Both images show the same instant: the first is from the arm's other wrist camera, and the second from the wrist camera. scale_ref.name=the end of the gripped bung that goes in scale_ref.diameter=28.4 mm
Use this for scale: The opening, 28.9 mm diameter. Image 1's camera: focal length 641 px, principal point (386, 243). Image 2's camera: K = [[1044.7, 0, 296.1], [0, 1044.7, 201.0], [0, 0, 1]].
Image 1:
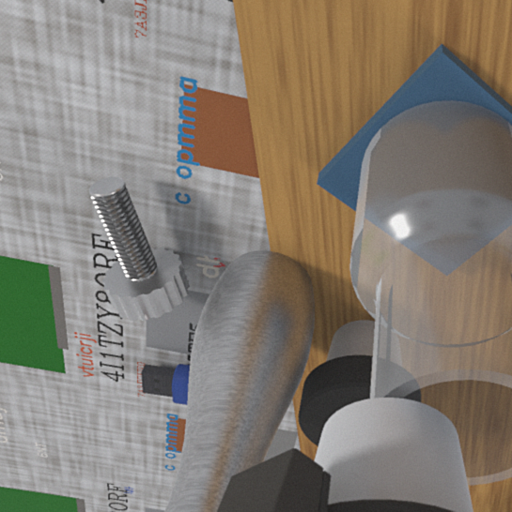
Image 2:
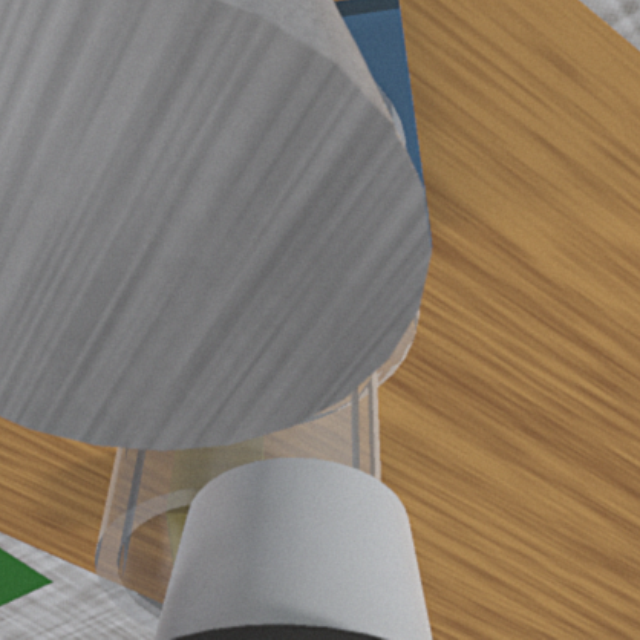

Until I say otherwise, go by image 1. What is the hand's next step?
Shift the gripped bung 13.2 mm right and 1.0 mm closer to the camera. Then guide it straight in.
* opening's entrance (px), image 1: (463, 432)
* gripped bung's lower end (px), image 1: (390, 440)
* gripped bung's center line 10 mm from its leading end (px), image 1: (388, 492)
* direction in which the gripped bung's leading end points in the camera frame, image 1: [0.03, -0.62, 0.79]
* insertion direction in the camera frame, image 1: [0.03, -0.62, 0.79]
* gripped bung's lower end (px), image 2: (297, 527)
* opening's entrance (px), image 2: (239, 575)
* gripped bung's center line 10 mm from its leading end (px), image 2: (294, 611)
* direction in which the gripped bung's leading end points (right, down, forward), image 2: [0.03, -0.62, 0.79]
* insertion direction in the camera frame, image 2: [0.03, -0.62, 0.79]
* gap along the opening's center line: 1.0 mm
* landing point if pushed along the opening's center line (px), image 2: (298, 519)
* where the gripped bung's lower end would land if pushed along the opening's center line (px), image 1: (390, 436)
